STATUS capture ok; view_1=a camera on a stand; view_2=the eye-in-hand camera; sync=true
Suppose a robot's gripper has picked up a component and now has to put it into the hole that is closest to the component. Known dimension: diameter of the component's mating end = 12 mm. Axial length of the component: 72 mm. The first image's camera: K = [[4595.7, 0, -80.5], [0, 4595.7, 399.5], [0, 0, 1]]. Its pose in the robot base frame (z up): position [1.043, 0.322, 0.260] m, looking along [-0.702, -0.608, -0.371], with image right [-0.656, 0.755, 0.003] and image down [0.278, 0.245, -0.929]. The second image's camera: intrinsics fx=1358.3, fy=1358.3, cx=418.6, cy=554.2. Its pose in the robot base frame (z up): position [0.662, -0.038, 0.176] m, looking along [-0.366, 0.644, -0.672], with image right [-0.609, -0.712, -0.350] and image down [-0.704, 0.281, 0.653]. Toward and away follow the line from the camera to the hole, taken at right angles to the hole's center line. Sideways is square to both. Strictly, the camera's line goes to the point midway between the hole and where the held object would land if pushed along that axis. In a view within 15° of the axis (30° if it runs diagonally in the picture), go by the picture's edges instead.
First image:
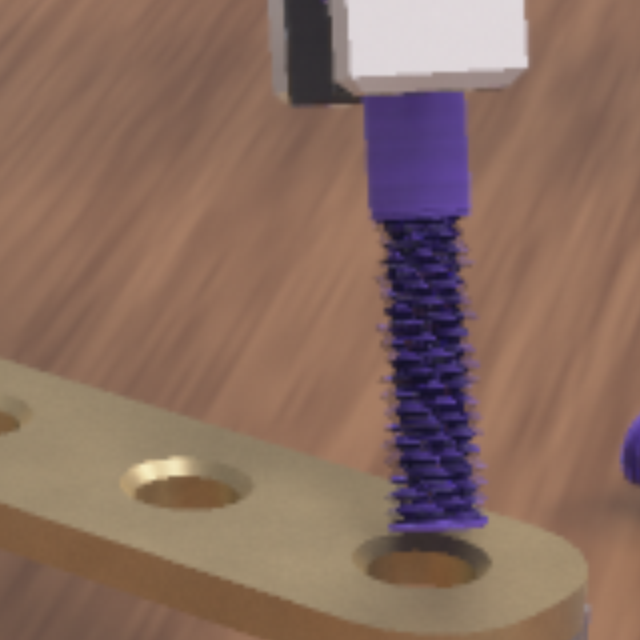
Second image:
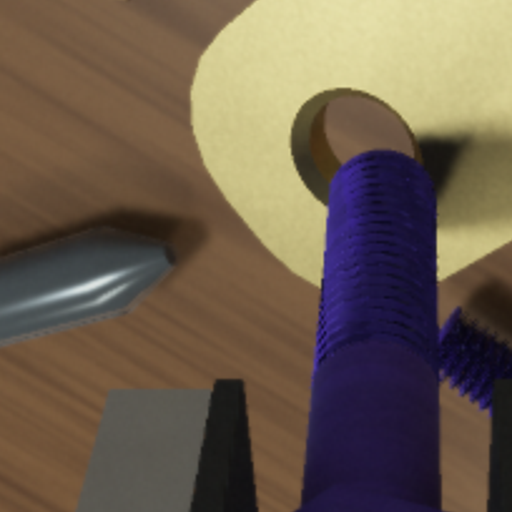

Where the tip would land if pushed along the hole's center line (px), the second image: [389, 187]
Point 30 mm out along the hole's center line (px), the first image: [433, 314]
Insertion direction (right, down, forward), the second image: [0.35, -0.65, 0.67]
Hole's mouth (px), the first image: [421, 560]
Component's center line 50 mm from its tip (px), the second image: [371, 494]
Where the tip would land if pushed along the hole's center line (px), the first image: [437, 544]
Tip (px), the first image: [438, 528]
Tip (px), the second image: [383, 196]
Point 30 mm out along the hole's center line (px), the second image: [236, 300]
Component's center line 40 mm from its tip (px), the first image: [418, 180]
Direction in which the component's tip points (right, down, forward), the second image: [0.00, -0.69, 0.73]
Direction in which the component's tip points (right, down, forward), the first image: [0.06, 1.00, 0.03]
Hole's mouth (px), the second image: [355, 157]
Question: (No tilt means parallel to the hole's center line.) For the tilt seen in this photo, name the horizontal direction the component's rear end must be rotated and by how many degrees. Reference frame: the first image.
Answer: Right, 6°
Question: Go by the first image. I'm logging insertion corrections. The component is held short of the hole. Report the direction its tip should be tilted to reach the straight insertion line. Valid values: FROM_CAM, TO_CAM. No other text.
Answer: FROM_CAM
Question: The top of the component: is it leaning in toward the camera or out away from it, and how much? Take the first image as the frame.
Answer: Out away from the camera, 20 degrees
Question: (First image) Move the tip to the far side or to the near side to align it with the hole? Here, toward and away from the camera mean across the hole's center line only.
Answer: Near side
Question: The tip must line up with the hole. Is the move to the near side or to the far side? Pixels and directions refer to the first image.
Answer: Near side
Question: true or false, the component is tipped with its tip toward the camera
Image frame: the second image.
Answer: false
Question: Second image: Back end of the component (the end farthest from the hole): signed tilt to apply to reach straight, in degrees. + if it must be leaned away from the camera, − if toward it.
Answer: 13°
